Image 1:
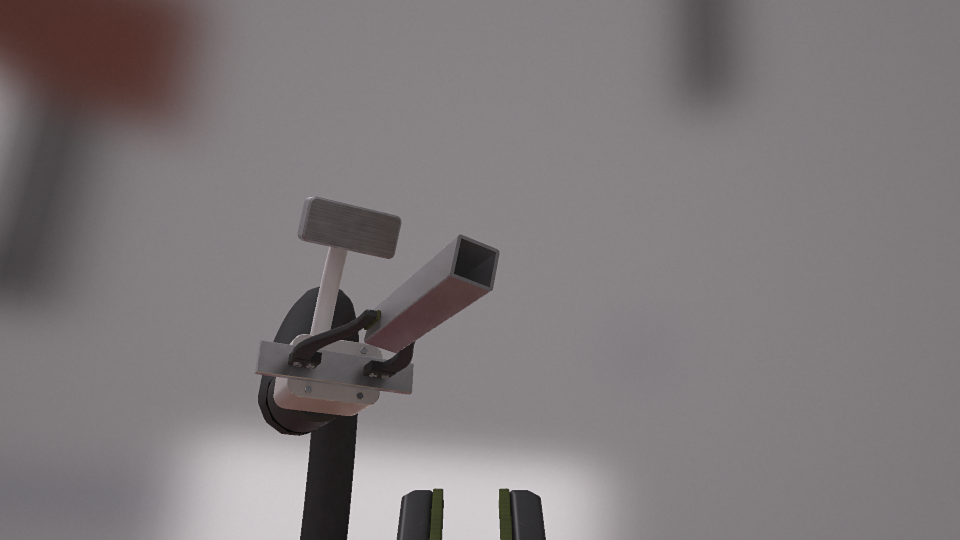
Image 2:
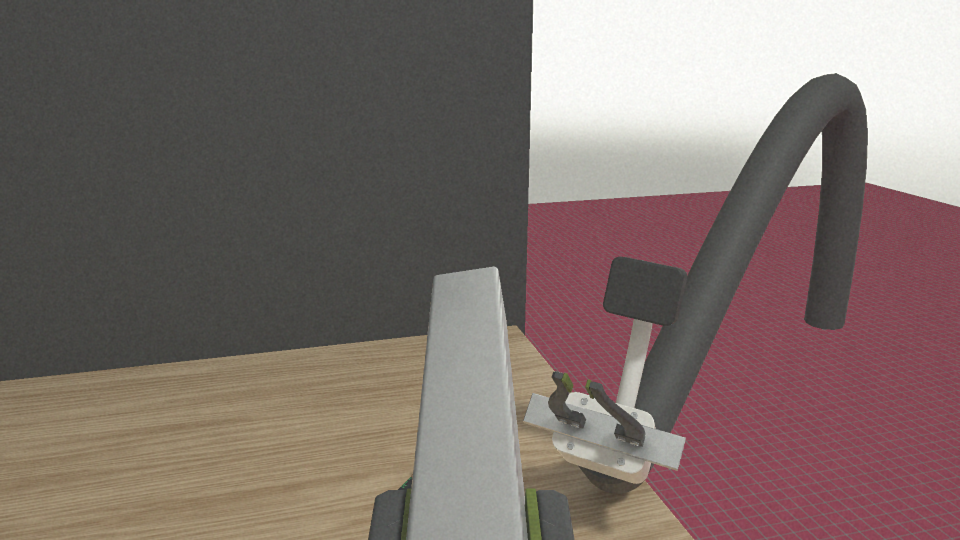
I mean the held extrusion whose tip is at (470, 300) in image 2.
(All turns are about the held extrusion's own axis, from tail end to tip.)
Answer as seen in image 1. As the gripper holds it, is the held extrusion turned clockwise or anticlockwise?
clockwise
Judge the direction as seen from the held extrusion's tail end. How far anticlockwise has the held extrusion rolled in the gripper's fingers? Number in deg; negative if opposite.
9.3
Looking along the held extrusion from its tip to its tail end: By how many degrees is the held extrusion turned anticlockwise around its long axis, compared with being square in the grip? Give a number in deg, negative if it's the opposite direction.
-9.3
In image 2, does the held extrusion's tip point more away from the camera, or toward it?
away
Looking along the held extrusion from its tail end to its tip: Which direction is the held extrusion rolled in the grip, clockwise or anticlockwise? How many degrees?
9.3° anticlockwise
